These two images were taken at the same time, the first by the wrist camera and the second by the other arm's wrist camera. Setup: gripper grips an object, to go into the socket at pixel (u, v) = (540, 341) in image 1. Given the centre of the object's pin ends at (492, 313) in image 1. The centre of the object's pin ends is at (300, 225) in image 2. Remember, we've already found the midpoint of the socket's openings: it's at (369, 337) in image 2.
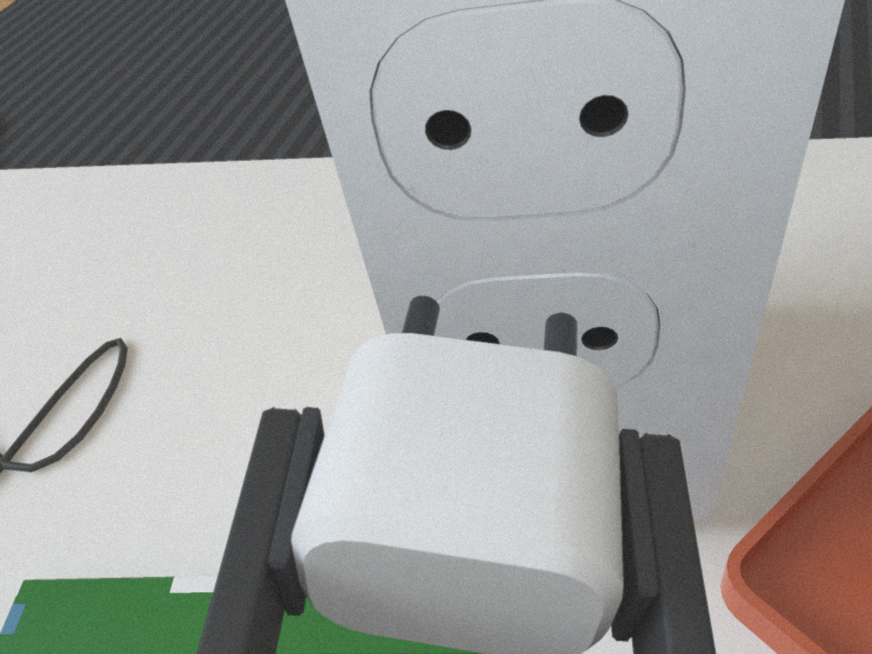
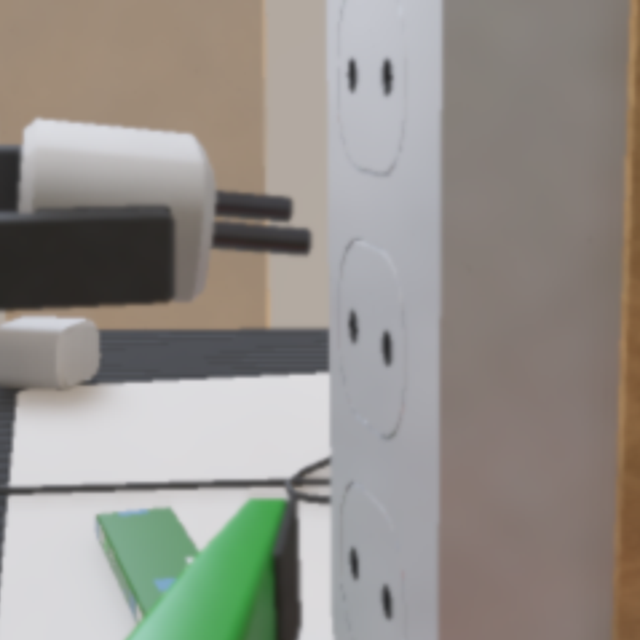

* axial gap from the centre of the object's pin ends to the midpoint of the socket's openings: 9.7 mm
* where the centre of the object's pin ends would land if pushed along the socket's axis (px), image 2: (358, 223)
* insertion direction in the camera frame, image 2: [0.94, -0.05, 0.33]
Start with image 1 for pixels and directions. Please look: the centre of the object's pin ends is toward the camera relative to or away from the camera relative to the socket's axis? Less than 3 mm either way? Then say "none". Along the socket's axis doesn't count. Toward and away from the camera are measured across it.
toward
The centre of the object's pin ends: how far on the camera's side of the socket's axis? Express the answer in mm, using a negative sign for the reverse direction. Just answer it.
17.2
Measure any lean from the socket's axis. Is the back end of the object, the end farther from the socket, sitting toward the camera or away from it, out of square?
Toward the camera
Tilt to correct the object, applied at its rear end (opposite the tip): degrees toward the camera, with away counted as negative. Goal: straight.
-6°
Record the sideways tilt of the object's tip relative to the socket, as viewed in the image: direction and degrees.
Right, 4°
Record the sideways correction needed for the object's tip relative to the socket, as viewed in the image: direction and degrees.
Left, 4°
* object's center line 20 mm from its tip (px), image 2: (173, 215)
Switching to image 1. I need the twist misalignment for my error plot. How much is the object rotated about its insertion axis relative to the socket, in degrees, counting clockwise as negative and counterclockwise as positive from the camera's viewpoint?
-10°
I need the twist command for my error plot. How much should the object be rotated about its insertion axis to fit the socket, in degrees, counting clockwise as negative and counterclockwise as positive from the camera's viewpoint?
10°
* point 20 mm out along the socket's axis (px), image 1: (543, 445)
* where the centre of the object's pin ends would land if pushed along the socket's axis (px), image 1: (494, 265)
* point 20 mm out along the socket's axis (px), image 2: (245, 344)
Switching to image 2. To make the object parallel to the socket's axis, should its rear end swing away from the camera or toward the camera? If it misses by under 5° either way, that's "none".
none
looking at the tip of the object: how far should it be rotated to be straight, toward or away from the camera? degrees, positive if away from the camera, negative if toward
+3°
